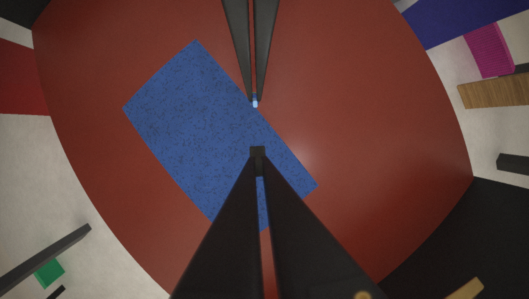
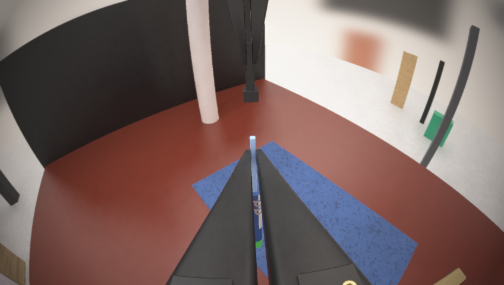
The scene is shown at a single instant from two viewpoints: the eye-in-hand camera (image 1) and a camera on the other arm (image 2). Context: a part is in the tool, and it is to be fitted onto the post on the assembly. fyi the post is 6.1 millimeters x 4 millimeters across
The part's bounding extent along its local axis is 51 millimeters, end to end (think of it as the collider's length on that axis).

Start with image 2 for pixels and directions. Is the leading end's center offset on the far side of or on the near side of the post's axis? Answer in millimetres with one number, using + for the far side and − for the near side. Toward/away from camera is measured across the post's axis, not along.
+41.6
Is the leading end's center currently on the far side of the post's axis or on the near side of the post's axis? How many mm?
41.6 mm to the far side
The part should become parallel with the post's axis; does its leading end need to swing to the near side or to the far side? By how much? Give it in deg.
9° to the near side
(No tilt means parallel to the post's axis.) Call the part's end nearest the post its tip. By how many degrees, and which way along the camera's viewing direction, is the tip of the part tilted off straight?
9° away from the camera
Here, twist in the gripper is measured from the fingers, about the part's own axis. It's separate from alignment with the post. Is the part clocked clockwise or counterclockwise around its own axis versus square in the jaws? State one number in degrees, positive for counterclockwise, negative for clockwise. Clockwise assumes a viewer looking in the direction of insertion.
0
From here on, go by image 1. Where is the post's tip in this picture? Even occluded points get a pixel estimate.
(255, 104)
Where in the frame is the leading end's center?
(257, 154)
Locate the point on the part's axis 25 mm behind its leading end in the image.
(258, 160)
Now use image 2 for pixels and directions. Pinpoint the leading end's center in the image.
(250, 99)
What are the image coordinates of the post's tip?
(252, 137)
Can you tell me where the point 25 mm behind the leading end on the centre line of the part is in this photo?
(249, 72)
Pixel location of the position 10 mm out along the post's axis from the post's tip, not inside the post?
(252, 124)
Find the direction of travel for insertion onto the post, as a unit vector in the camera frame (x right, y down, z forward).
[0.04, 0.90, 0.43]
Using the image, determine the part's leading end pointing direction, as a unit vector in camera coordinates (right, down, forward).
[0.03, 0.83, 0.56]
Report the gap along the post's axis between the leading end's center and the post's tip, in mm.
19.2
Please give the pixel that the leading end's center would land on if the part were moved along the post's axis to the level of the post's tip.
(251, 119)
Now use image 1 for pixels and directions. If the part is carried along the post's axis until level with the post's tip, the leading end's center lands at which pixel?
(256, 147)
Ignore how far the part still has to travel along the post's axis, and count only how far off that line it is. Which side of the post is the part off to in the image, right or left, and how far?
Right, 1.1 mm
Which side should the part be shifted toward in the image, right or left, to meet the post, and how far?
Left, 1.1 mm
